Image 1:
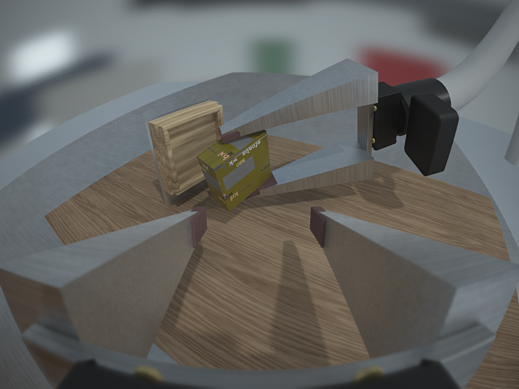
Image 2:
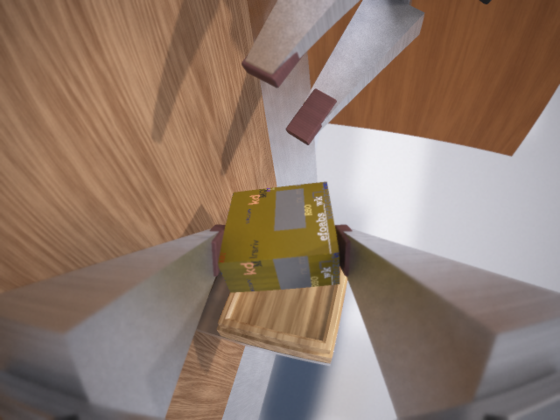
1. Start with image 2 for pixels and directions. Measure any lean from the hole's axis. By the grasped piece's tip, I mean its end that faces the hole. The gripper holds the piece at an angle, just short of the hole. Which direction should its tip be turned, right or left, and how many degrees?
Left, 5 degrees
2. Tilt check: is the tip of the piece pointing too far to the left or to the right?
right
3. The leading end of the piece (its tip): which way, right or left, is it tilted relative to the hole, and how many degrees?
Right, 5°
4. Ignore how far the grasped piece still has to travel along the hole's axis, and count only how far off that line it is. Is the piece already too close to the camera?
No
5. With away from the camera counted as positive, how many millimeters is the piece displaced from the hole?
1.1 mm
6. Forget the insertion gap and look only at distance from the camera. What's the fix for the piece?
Move it toward the camera.
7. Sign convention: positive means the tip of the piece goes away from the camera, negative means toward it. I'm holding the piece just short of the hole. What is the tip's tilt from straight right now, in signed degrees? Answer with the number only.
-9
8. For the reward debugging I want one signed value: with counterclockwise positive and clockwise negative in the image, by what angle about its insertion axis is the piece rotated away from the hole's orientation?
15°
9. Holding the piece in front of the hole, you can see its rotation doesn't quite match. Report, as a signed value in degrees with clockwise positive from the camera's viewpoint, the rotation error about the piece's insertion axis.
-15 degrees
